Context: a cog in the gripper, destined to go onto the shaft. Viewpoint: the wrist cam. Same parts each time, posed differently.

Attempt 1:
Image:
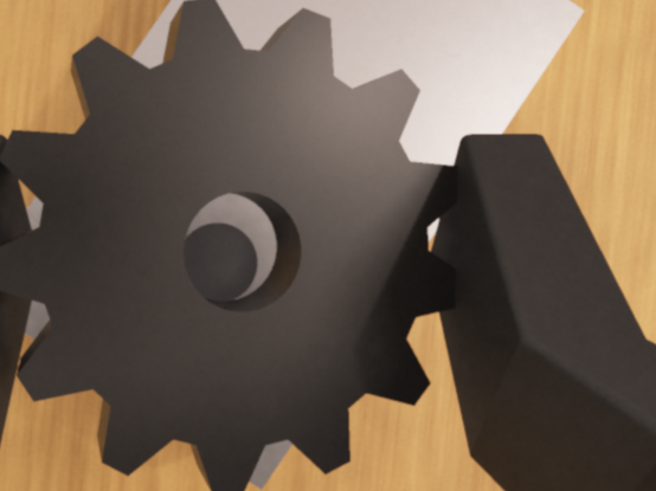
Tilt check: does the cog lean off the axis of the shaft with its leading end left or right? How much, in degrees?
8° left

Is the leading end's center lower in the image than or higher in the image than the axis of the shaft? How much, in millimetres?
1.9 mm higher

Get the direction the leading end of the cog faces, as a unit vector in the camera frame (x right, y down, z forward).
[-0.21, -0.07, 0.97]

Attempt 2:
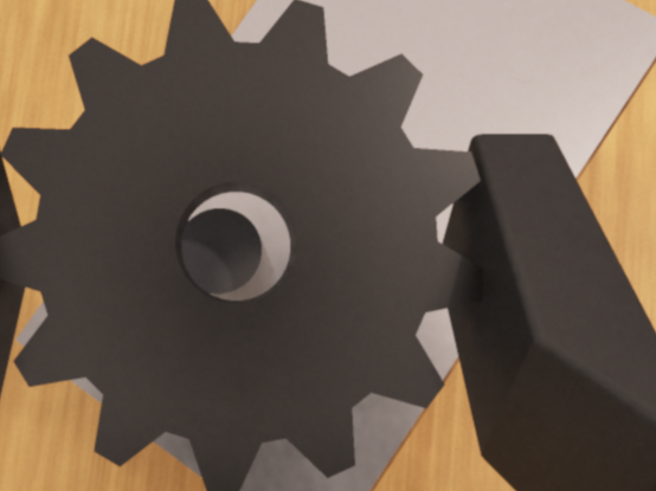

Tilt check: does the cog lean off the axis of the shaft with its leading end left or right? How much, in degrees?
7° left

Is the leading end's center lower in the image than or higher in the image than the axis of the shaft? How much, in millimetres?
0.9 mm lower

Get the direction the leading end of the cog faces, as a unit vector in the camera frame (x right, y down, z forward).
[0.00, 0.01, 1.00]
